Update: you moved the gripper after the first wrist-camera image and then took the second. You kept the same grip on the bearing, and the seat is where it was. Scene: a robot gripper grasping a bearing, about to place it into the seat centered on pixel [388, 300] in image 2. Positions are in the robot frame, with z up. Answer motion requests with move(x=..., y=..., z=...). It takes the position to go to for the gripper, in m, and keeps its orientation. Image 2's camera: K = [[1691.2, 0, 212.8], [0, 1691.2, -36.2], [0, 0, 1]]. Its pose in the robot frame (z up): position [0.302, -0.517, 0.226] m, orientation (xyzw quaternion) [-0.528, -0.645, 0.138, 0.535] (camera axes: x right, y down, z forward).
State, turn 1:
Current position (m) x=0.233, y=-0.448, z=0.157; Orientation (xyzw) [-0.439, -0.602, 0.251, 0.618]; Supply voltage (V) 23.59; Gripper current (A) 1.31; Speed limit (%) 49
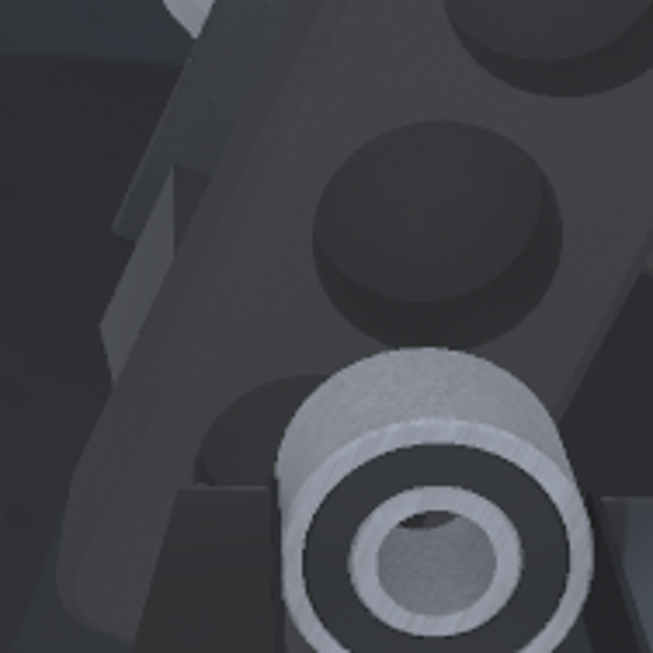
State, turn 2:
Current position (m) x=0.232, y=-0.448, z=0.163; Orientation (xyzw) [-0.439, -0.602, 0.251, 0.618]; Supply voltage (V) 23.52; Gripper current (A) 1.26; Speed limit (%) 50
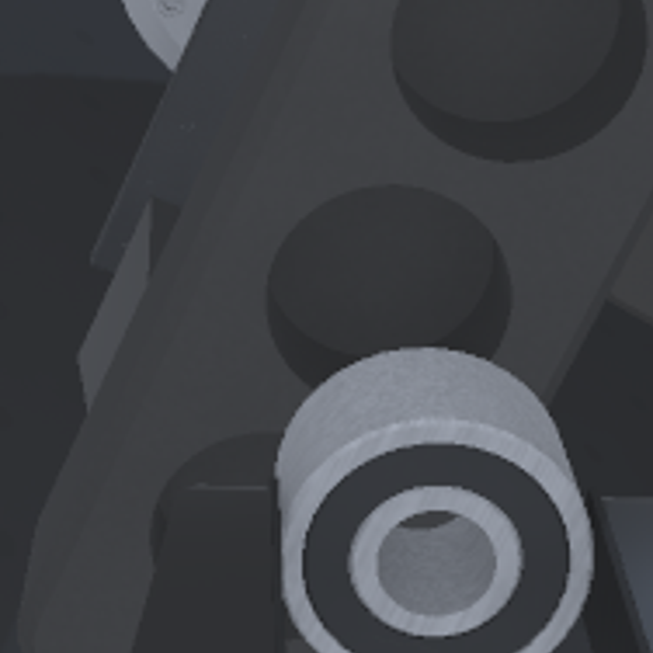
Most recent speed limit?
50%
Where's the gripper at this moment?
x=0.232, y=-0.448, z=0.163
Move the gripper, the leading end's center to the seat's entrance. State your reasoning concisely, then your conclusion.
Now at x=0.232, y=-0.448, z=0.163
Move by x=-0.023, y=0.006, z=-0.003
x: 0.232 - 0.023 = 0.209
y: -0.448 + 0.006 = -0.442
z: 0.163 - 0.003 = 0.160
Final answer: move(x=0.209, y=-0.442, z=0.160)
